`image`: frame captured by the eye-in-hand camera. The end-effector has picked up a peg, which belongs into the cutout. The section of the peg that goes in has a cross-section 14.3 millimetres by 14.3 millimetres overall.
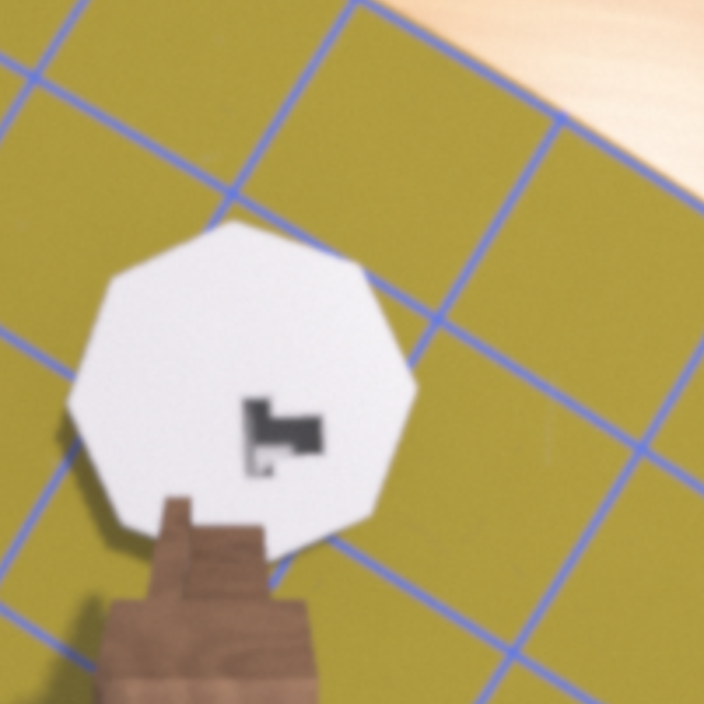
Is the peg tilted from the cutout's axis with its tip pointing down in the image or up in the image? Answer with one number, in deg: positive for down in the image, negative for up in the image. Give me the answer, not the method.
-10.7
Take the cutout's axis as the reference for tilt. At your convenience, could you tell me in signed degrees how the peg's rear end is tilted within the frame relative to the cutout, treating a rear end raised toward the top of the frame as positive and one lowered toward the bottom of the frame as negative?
-10.7°
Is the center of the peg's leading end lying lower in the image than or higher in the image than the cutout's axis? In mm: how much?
Lower, 15 mm
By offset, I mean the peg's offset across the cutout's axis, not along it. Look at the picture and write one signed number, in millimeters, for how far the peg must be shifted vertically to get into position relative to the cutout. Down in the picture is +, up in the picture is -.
-15 mm
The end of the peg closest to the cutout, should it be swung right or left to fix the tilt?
It should be swung right.
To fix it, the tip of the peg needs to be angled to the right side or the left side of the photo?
It needs to be angled to the right side.
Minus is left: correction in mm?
5 mm
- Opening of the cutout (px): (282, 436)
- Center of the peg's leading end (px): (214, 542)
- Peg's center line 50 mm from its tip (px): (210, 656)
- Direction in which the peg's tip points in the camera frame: [0.00, -0.22, 0.98]
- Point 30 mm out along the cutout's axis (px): (273, 437)
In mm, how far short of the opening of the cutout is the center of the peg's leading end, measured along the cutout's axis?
Can't tell exactly when looking along the axis: probably 62 to 93 mm. A look from the side would help.
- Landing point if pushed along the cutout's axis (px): (258, 511)
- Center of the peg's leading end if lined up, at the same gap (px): (247, 438)
